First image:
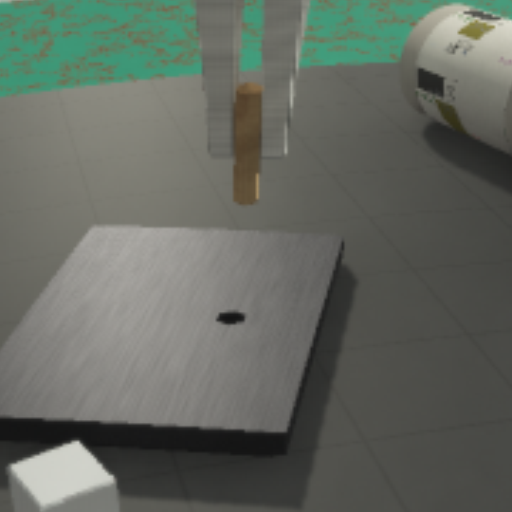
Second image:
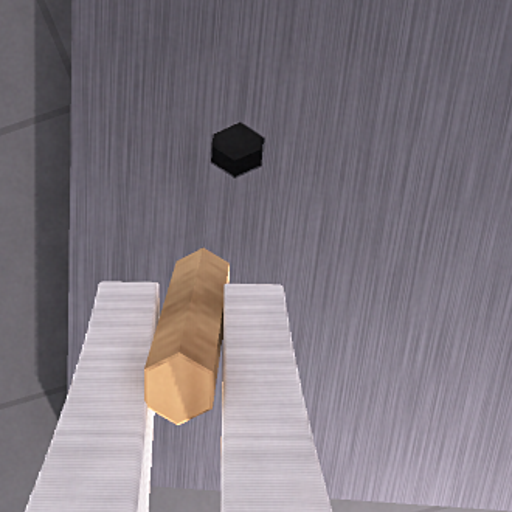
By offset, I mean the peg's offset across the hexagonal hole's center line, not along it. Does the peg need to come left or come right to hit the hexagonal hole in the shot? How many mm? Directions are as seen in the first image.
Left, 5 mm

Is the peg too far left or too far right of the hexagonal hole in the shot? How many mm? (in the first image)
Right, 5 mm

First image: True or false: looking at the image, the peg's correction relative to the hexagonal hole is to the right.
False

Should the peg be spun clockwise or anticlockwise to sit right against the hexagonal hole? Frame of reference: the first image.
clockwise

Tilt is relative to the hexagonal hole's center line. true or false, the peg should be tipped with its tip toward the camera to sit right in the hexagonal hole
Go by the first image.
true

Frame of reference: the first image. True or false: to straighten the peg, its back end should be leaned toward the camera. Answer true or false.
false

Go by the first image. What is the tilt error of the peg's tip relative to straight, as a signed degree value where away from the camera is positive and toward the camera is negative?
+10°

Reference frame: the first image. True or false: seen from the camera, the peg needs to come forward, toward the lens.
True

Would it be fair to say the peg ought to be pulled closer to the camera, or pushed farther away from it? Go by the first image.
pulled
